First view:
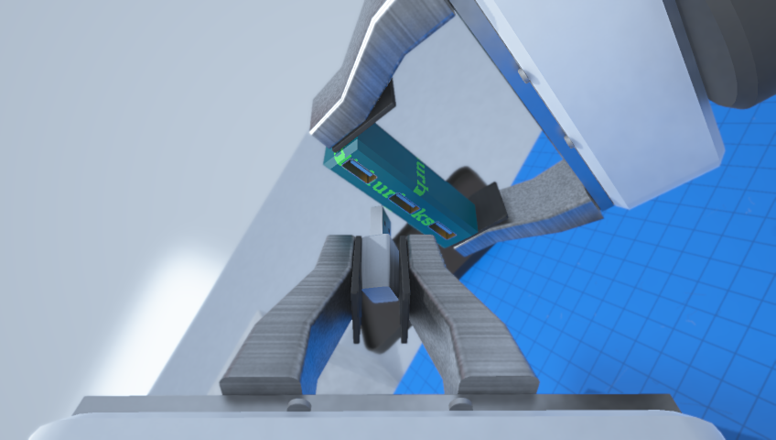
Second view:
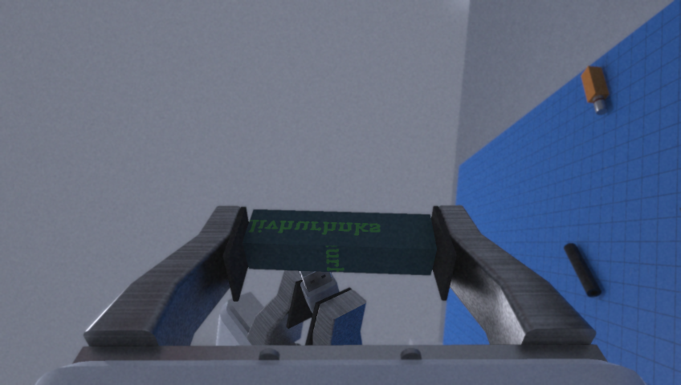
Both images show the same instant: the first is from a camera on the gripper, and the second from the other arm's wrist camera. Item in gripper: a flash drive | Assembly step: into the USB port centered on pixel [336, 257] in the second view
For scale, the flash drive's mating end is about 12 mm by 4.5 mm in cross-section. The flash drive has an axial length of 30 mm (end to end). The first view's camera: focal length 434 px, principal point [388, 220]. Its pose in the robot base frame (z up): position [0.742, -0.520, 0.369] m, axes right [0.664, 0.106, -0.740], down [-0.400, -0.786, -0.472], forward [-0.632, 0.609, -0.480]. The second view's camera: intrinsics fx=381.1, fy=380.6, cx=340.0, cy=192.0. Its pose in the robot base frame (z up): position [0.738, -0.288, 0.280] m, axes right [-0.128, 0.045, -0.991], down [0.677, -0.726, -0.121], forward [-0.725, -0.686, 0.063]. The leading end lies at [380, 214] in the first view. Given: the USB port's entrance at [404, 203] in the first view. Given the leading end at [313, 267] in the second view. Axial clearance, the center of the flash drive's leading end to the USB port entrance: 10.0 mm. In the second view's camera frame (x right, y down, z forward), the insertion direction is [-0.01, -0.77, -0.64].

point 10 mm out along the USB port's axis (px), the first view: [404, 224]
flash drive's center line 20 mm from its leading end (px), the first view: [380, 265]
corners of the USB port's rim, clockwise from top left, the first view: [388, 198], [398, 192], [420, 208], [410, 213]
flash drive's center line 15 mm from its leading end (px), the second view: [319, 286]
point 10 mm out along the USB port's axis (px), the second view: [336, 272]
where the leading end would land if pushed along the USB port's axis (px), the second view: [312, 252]
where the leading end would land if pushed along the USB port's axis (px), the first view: [381, 193]

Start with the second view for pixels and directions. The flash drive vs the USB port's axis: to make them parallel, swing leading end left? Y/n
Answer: no

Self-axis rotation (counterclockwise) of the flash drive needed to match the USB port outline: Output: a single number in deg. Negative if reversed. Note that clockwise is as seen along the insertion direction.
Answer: 29

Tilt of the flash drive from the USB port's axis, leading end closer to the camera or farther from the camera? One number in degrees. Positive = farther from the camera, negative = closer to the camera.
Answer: -3

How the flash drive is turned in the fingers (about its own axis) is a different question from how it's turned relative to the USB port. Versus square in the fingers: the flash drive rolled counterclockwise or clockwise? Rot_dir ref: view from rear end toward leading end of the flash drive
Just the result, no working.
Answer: counterclockwise

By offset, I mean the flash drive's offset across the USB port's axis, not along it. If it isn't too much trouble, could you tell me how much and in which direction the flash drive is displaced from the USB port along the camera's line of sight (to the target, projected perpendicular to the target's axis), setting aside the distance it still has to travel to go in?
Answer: 3.5 mm away from the camera

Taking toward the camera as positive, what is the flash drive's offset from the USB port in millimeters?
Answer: -3.5 mm

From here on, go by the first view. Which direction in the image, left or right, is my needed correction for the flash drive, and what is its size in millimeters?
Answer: Right, 8.6 mm

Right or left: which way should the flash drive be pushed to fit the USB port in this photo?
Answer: It should be pushed to the right.
